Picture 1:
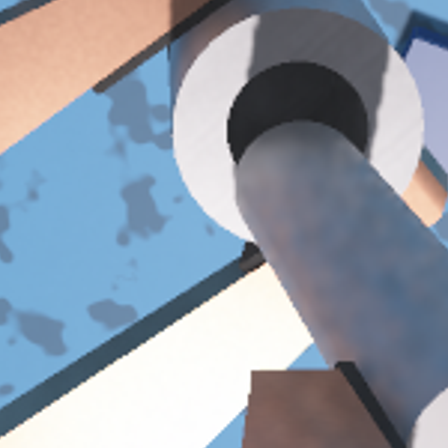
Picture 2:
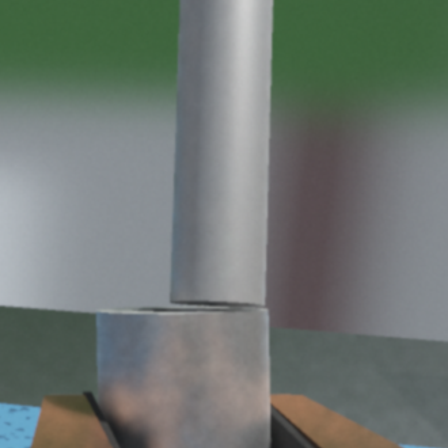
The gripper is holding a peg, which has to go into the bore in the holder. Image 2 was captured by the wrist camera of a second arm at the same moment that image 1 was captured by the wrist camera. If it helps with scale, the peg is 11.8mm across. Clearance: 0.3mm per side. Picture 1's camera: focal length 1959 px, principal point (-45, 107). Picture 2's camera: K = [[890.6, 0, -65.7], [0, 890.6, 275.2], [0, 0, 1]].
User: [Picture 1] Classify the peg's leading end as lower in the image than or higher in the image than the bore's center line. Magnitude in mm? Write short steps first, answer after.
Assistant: Leading end at (299, 185), bore at (297, 130)
Gap along the axis ≈ 0.8 mm
Pushed straight in, it lands at (299, 183)
Its miss has a component of 53.0 px down in the image
Scale that way ≈ 10.96 px/mm
Offset = 53.0 / 10.96 = 4.8 mm
So: 4.8 mm lower

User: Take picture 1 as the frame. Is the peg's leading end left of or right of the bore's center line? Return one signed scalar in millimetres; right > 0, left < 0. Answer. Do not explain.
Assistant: 0.4

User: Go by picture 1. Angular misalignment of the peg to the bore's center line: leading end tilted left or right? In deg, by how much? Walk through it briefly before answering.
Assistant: Leading end at (299, 185)
30 mm back along its center line: (375, 289)
If it were straight, that would be at (331, 287)
The difference has a component of 45.1 px right
At about 13.78 px/mm, that's 45.1 / 13.78 = 3.3 mm
Its tail end leans asin(3.3 / 30) = 6° that way, so its leading end points left
So: 6 deg left
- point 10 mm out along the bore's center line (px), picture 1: (306, 157)
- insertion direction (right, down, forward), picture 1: [0.09, -0.21, 0.97]
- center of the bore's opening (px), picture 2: (180, 309)
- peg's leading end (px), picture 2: (216, 304)
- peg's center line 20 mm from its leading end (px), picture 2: (221, 152)
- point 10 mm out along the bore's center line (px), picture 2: (178, 234)
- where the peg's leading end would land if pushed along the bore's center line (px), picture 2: (216, 310)

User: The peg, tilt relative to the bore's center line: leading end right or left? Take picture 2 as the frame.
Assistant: left

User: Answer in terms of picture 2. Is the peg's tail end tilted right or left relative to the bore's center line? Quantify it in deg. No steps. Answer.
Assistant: 3 deg right
